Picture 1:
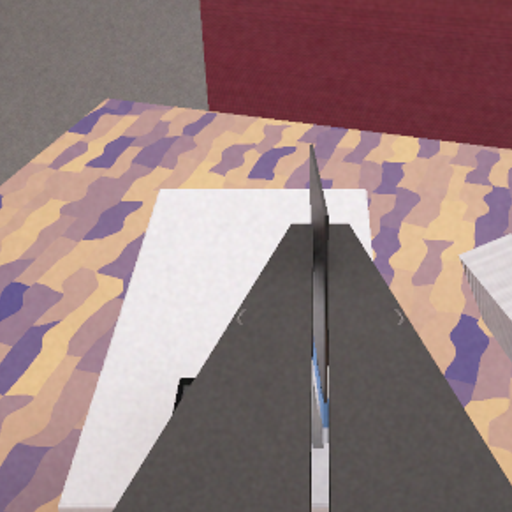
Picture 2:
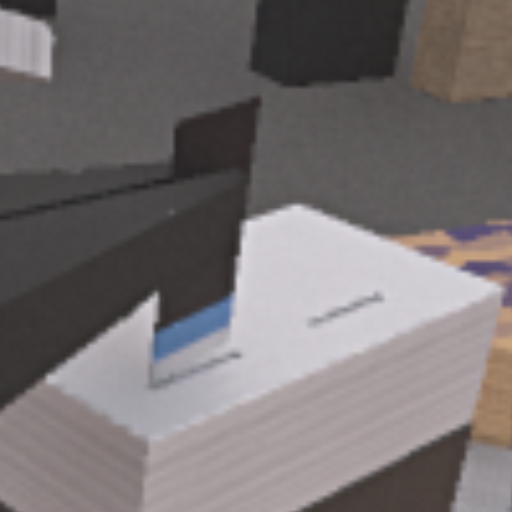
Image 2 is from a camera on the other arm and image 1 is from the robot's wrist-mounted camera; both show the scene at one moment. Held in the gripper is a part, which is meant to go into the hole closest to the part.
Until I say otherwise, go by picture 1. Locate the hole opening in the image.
[318, 400]
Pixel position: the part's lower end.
[318, 398]
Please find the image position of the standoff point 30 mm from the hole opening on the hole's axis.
[318, 276]
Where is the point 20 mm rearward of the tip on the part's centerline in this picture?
[318, 317]
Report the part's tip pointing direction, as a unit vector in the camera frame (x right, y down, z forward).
[0.00, 0.82, 0.57]
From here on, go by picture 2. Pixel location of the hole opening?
[194, 369]
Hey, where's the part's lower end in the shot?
[189, 361]
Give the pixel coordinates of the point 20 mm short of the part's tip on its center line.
[201, 262]
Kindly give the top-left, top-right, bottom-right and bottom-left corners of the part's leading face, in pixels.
[148, 380], [224, 341], [228, 343], [152, 382]
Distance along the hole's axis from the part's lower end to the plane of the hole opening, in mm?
2 mm
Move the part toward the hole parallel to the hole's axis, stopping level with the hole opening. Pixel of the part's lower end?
[187, 372]
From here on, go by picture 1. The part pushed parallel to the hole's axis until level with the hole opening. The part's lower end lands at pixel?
[318, 407]
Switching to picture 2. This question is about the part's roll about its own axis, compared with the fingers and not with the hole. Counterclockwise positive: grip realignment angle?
-6°
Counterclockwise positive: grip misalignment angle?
+6°
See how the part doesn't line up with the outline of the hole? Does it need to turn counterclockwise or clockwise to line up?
clockwise
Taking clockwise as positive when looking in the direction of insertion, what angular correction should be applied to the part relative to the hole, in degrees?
6°
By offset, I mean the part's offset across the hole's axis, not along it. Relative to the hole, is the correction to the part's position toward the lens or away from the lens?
Away from the lens
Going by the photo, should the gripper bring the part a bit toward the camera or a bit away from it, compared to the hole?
A bit away from the camera, 2 mm.
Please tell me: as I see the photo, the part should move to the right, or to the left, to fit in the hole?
To the right
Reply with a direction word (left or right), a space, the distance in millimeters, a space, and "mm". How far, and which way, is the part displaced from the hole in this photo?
left 1 mm
